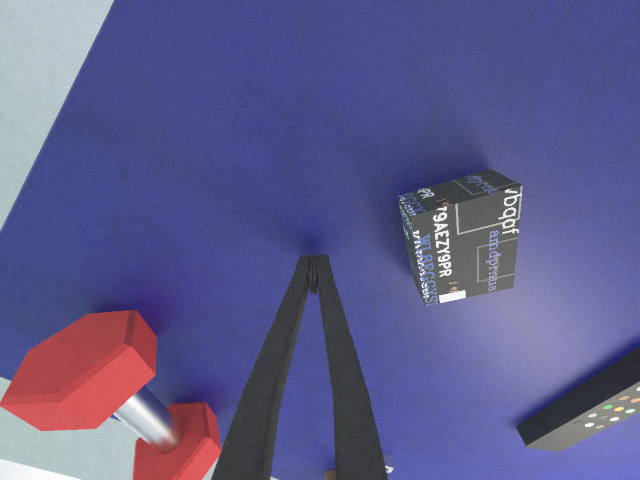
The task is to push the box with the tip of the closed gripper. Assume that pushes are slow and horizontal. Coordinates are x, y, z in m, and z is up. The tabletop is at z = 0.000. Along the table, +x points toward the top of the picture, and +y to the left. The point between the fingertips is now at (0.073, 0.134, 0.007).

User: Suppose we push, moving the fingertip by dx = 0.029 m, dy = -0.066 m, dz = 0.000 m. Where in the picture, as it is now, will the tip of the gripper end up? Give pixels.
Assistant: (433, 220)

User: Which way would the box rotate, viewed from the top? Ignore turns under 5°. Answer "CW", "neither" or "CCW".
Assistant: CW
